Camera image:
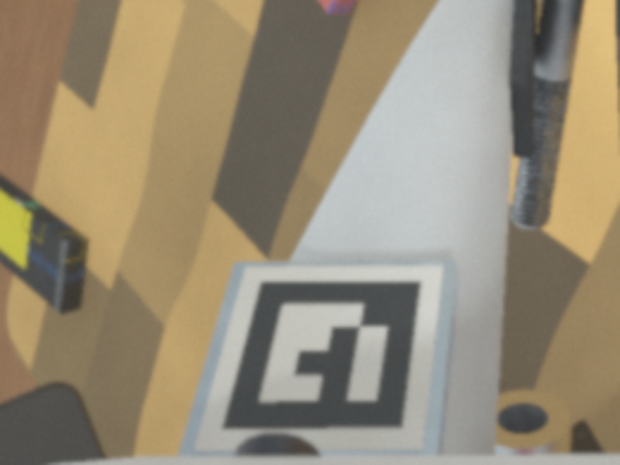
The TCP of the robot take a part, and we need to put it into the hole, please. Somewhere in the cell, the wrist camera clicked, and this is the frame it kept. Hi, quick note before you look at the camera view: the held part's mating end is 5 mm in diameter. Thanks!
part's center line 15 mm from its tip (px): (546, 110)
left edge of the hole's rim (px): (496, 418)
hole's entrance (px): (522, 418)
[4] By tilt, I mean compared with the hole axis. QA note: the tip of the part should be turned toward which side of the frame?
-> Right
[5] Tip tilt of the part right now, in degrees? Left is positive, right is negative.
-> +7.6°
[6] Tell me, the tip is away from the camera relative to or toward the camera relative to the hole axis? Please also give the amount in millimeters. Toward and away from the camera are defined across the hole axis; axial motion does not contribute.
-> away, 3.3 mm
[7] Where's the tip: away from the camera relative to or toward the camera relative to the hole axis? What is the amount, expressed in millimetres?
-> away, 3.3 mm
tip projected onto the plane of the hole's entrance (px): (529, 402)
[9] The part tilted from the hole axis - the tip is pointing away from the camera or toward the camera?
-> away
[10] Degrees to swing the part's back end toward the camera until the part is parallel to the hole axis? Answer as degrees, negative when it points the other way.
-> -8.1
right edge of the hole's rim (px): (548, 417)
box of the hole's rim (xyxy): [496, 403, 548, 434]
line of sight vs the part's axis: 57.1°
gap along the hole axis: 25.4 mm
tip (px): (529, 218)
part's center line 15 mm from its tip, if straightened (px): (529, 102)
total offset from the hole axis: 3.4 mm
